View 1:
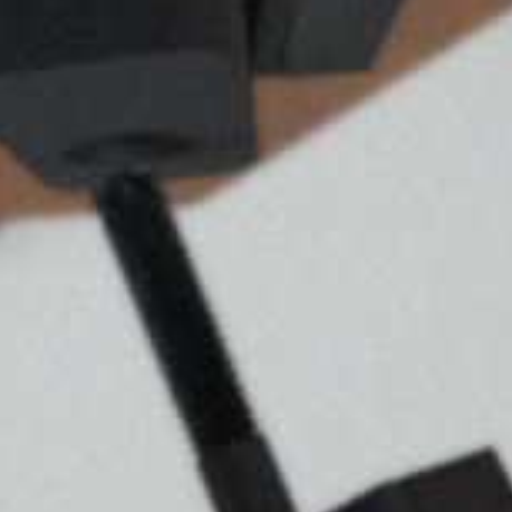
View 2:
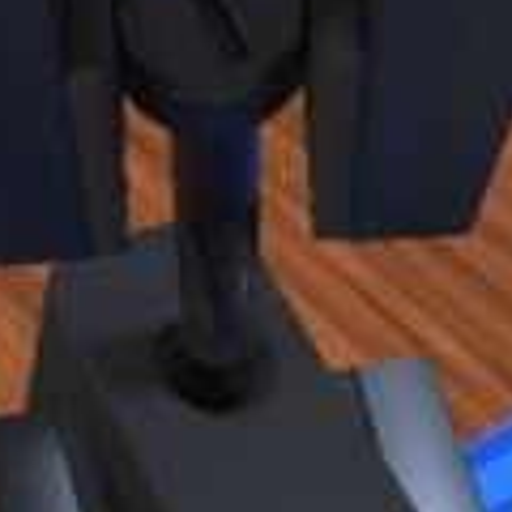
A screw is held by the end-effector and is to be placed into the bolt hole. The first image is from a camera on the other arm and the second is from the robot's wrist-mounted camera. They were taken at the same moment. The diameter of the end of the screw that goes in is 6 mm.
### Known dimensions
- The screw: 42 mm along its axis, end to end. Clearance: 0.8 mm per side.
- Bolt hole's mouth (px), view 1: (126, 150)
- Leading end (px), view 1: (122, 182)
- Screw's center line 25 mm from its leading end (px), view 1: (242, 479)
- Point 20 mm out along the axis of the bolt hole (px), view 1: (149, 406)
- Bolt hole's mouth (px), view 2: (215, 364)
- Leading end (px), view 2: (220, 330)
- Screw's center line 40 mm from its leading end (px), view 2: (211, 33)
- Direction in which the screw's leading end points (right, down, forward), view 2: [0.11, 0.28, 0.95]
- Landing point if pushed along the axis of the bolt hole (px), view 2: (214, 347)
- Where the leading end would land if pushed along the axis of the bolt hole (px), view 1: (120, 155)
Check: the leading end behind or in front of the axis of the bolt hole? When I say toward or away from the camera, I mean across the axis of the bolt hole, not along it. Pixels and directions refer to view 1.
Behind
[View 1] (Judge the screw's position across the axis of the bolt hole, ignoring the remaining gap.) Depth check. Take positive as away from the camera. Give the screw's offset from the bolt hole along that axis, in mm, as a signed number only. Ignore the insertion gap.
+1.6
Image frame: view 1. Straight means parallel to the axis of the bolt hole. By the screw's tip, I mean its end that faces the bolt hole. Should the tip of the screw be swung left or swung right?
It should be swung right.
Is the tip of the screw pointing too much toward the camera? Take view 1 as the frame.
No
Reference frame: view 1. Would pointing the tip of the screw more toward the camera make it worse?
No
